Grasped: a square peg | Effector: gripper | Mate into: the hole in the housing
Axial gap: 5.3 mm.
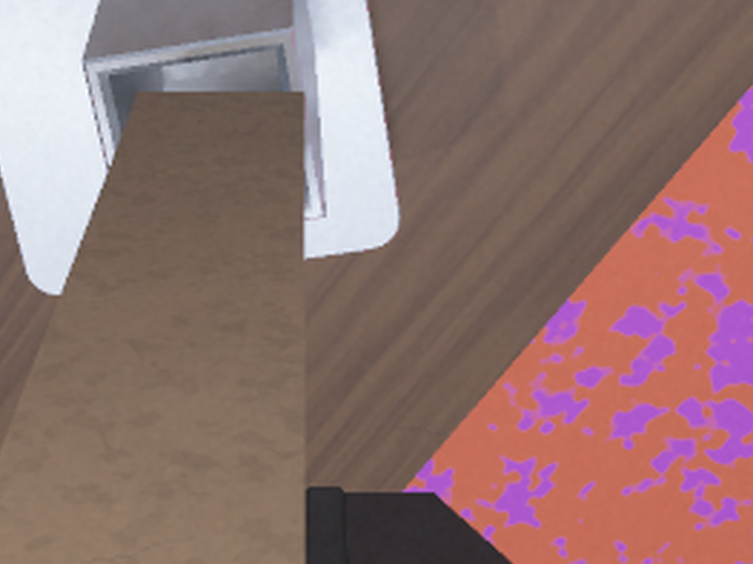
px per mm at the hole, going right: 9.7
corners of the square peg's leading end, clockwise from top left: [138, 90], [304, 90], [304, 245], [143, 245]
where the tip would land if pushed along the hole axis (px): [224, 146]
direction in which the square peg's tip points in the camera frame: [0.00, -0.26, 0.97]
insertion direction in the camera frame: [-0.02, -0.39, 0.92]
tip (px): [222, 168]

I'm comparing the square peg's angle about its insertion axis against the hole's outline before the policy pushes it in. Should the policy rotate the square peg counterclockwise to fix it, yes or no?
Yes.

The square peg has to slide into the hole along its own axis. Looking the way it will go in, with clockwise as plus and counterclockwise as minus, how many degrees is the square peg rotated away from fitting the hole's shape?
+9°
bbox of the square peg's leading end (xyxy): [138, 90, 304, 245]
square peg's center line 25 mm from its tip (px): [208, 260]

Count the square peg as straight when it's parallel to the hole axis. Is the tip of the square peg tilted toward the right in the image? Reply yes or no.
yes

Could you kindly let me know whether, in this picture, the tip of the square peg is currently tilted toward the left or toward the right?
The tip is tilted toward the right.
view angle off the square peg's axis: 18°

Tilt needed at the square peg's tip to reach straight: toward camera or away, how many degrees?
Toward, 8°

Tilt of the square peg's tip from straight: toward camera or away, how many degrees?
Away, 8°
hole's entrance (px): [206, 142]

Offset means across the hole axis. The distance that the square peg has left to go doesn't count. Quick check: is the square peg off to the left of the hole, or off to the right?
It's off to the right.

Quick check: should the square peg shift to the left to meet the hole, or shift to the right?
It should shift to the left.
